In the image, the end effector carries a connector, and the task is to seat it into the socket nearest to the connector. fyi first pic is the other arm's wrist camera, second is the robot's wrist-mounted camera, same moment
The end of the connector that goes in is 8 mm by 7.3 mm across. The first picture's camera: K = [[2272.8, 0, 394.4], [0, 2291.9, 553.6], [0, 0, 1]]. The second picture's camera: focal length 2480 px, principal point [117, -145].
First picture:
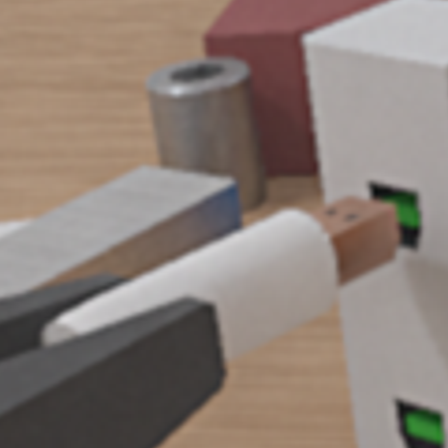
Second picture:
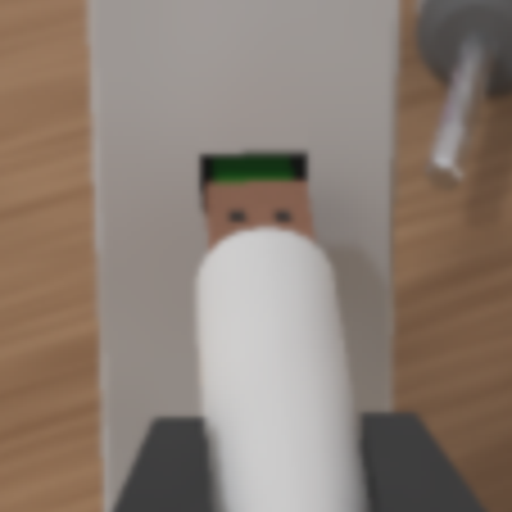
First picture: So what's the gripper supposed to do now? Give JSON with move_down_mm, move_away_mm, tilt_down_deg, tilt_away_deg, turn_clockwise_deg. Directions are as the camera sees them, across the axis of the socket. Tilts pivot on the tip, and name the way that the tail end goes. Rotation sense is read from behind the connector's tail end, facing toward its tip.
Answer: {"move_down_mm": -0.2, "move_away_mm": -0.1, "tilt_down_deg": 0, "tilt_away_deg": 0, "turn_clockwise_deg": 0}
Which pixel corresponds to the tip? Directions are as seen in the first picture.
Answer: [376, 227]
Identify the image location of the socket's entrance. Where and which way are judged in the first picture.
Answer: [396, 216]
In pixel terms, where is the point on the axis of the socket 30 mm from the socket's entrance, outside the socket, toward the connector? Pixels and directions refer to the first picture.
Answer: [220, 301]
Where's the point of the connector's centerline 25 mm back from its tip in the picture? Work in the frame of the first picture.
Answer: [229, 299]
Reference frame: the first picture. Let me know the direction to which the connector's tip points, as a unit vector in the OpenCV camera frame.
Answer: [0.68, -0.42, 0.60]
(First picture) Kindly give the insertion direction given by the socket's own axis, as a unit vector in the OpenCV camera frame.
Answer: [0.68, -0.42, 0.60]
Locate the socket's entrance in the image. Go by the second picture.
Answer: [254, 196]
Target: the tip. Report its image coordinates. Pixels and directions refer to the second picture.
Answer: [256, 220]
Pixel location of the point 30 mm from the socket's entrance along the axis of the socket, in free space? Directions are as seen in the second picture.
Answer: [276, 406]
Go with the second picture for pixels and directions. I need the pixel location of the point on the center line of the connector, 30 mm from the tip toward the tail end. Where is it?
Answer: [279, 438]
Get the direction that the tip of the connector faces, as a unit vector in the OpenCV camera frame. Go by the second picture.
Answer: [0.00, -0.36, 0.93]
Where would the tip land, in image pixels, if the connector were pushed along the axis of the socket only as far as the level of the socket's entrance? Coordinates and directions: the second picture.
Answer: [254, 198]
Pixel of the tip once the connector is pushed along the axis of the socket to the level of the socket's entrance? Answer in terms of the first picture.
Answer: [396, 218]
